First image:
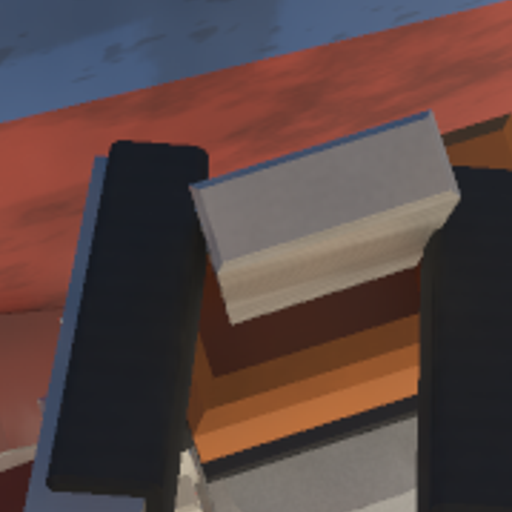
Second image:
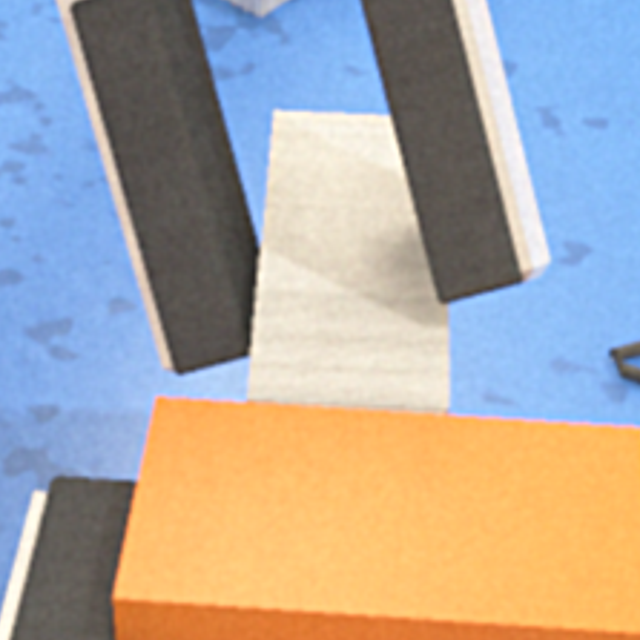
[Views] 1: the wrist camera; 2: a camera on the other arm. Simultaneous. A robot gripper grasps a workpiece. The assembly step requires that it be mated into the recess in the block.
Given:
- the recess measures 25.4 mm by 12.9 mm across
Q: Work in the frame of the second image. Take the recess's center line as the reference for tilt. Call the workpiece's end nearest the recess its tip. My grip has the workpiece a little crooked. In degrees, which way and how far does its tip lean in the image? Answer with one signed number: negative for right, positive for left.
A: -2°

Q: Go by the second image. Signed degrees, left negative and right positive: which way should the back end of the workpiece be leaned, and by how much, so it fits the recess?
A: +2°

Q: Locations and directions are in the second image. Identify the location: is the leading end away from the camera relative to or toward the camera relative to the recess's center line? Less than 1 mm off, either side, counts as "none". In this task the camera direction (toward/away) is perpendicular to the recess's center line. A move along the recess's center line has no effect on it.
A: none

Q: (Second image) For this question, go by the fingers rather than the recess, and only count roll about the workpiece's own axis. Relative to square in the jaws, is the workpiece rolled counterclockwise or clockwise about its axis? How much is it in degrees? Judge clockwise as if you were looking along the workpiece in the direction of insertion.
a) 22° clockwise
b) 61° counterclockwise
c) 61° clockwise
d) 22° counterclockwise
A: d

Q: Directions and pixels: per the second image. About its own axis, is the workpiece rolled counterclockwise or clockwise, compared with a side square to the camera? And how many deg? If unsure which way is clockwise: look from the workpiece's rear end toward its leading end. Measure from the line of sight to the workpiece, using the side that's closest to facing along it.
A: 0°

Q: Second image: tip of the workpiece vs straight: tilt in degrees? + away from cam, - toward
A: +5°

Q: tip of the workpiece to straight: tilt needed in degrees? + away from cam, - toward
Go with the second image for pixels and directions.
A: -5°
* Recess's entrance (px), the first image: x=308, y=285
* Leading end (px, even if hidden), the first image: x=312, y=262
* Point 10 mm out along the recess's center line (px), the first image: x=310, y=266
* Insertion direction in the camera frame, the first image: [-0.04, 0.17, 0.98]
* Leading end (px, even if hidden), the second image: x=346, y=434
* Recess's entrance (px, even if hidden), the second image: x=336, y=488
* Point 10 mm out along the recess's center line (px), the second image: x=343, y=421
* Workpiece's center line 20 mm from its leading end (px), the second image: x=353, y=299
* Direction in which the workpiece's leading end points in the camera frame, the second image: [-0.03, 0.78, -0.63]
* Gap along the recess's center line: 8.8 mm
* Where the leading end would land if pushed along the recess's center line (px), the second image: x=341, y=493
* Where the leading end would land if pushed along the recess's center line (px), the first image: x=310, y=279
